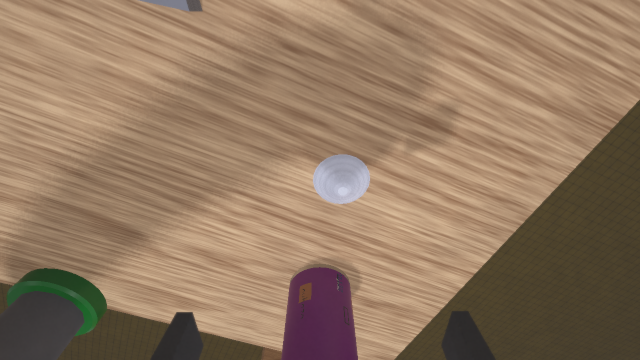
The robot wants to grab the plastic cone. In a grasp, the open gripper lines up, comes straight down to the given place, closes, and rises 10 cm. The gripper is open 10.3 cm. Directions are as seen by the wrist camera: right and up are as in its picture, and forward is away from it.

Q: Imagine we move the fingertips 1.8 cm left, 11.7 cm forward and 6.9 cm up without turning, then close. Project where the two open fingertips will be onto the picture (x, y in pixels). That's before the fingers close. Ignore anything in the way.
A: [234, 171] and [362, 171]

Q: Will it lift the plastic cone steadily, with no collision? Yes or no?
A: No

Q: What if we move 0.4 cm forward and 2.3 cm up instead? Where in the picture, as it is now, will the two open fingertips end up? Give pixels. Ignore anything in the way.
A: [202, 271] and [442, 270]

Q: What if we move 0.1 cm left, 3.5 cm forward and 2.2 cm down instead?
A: [222, 339] and [416, 338]

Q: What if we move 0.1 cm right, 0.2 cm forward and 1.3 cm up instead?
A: [201, 296] and [445, 295]

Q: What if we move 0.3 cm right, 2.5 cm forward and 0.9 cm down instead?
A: [225, 321] and [431, 321]

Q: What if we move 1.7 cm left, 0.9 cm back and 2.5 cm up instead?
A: [144, 277] and [410, 276]

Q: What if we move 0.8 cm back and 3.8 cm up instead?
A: [190, 242] and [454, 241]

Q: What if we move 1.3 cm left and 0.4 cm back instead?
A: [161, 334] and [416, 333]
